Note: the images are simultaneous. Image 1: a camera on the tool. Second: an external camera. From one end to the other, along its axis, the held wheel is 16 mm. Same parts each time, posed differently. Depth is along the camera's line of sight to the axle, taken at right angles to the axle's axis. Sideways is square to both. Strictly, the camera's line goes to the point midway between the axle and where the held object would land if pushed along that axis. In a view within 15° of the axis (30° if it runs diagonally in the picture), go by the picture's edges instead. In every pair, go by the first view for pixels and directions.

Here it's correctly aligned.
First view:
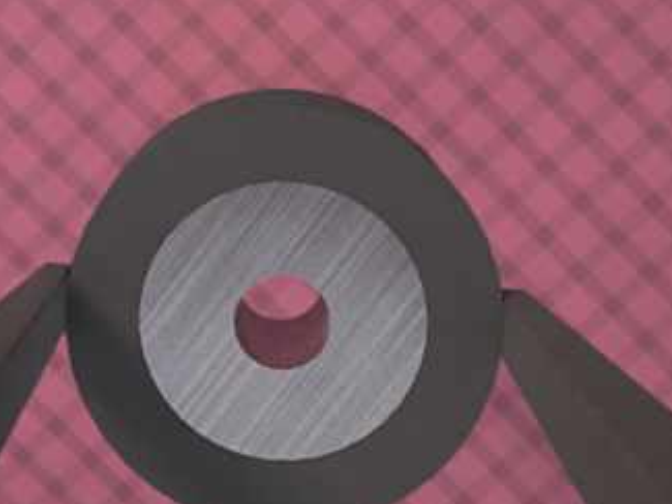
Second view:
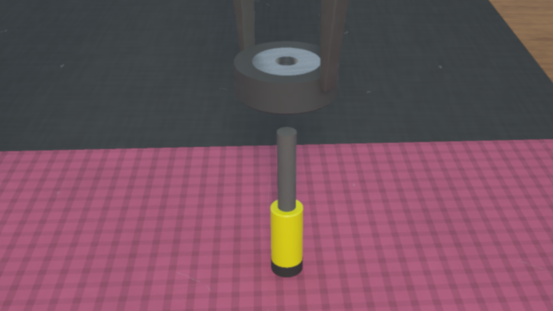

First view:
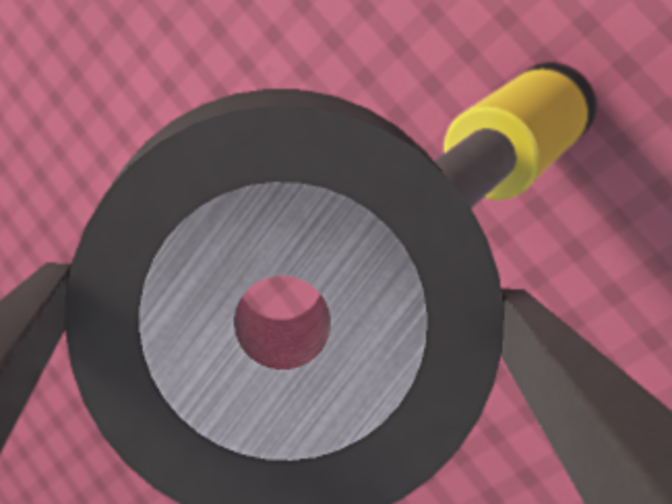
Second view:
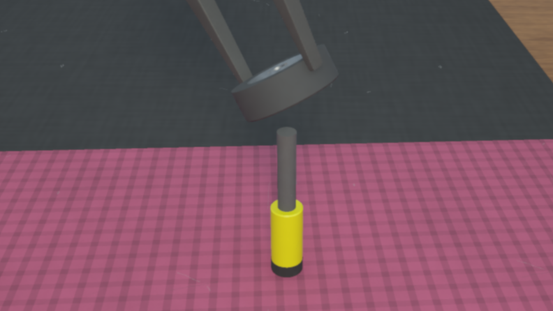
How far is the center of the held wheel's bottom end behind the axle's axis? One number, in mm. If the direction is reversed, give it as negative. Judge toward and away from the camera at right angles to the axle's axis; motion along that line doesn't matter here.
2.8
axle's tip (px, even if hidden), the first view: (384, 239)

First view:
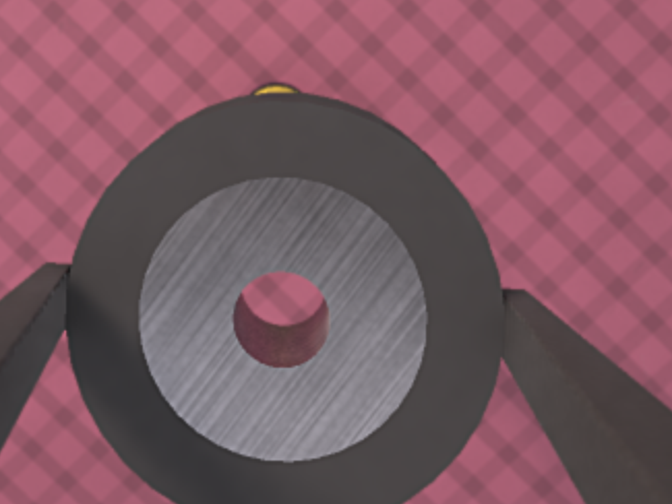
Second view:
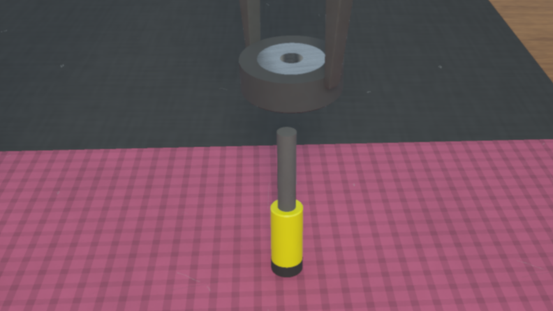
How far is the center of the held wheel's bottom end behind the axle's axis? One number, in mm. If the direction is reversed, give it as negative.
3.4
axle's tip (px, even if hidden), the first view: (283, 211)

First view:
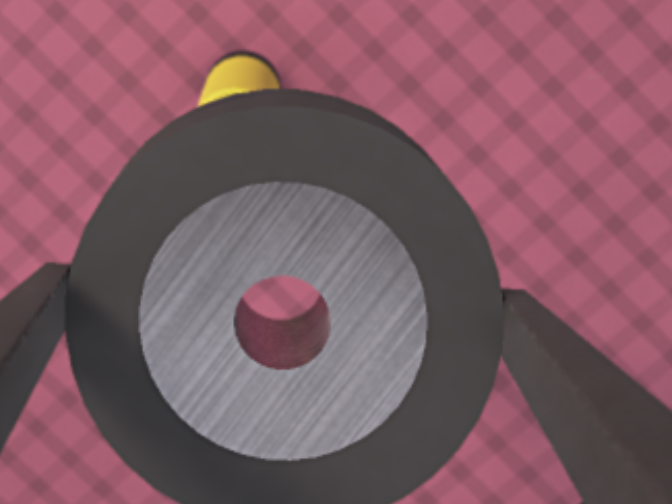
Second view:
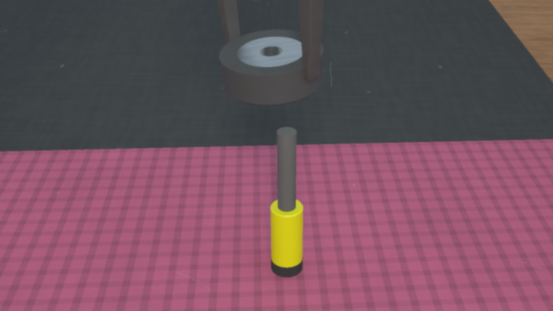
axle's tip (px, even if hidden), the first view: (221, 208)

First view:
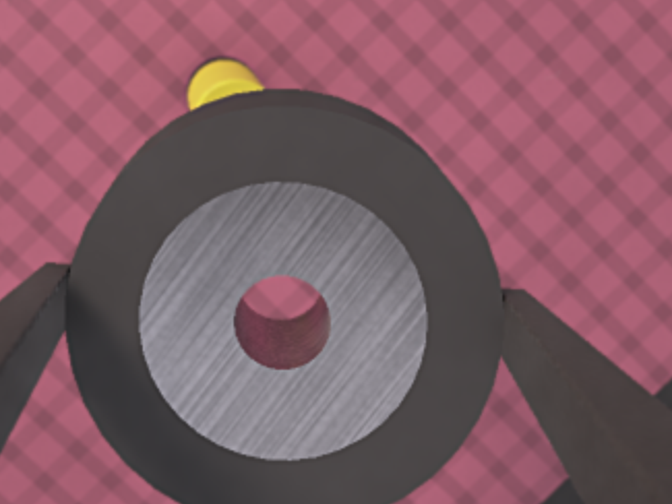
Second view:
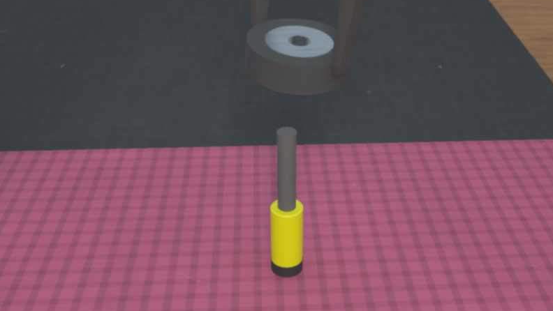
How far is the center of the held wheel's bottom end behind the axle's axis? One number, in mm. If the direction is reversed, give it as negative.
6.4
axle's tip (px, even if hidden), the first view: (258, 171)

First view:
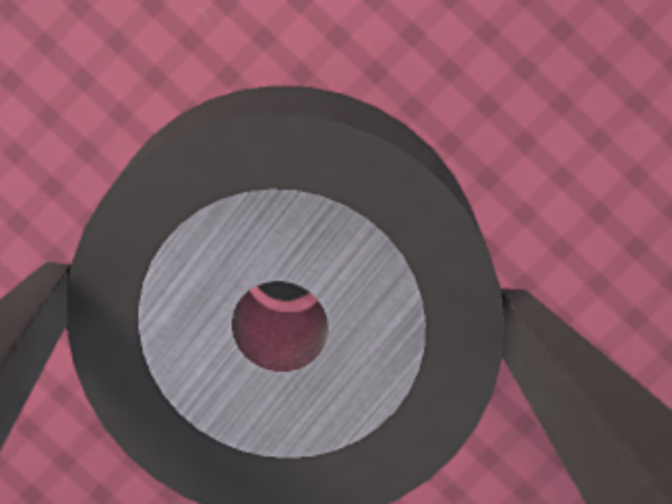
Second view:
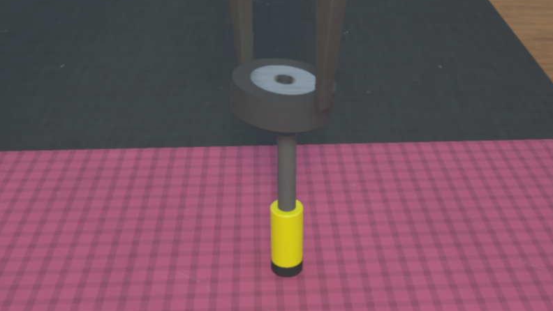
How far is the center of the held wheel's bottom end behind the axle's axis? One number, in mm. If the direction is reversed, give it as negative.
-3.9
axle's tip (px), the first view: (285, 268)
